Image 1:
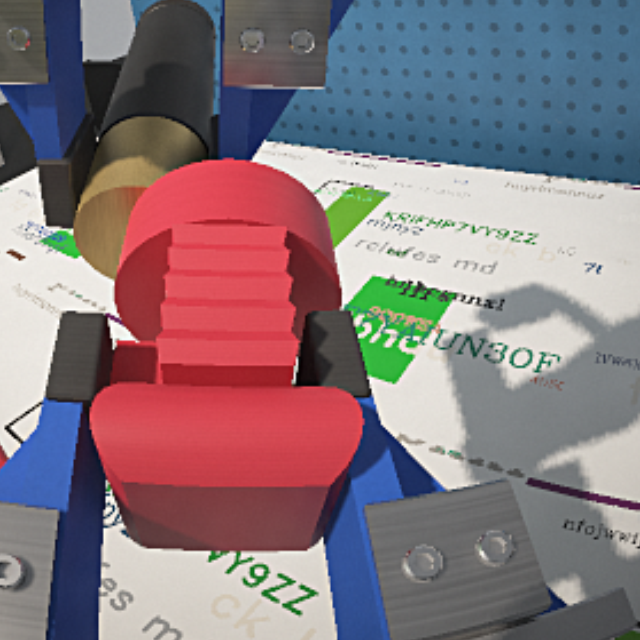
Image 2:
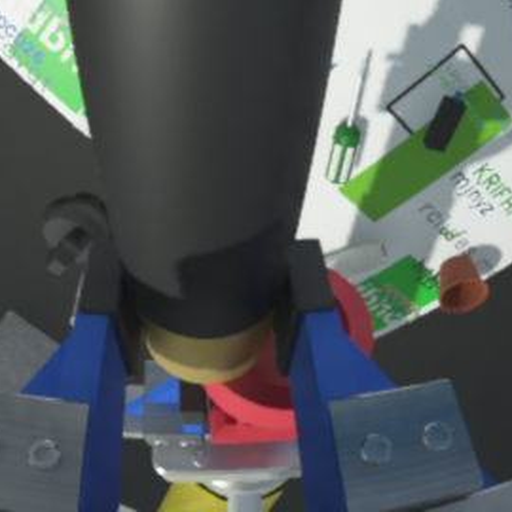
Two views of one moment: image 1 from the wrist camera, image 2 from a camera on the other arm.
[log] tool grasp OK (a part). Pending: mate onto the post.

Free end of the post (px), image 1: (139, 240)
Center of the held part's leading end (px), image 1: (228, 242)
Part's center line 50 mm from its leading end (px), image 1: (225, 500)
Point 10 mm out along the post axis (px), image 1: (134, 278)
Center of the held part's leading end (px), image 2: (287, 327)
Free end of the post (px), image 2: (206, 327)
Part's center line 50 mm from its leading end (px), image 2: (260, 394)
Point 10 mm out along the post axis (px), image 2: (207, 344)
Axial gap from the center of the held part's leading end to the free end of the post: 0.7 mm
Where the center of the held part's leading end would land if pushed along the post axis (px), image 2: (287, 326)
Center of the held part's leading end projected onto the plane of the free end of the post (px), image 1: (228, 240)
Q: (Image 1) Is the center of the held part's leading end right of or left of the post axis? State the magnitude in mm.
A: Right, 16.2 mm
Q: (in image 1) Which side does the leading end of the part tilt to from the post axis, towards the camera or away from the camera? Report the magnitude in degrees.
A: 0°
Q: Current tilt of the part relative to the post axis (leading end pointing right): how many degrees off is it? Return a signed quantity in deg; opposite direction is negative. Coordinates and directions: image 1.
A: 2
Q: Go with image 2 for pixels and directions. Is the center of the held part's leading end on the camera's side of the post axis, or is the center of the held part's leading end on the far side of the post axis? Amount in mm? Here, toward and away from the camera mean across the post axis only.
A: Far side, 2.7 mm
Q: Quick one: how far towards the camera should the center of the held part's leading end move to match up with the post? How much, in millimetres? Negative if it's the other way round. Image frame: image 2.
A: 2.7
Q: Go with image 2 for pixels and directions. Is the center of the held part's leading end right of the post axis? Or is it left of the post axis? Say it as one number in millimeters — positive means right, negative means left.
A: 16.0
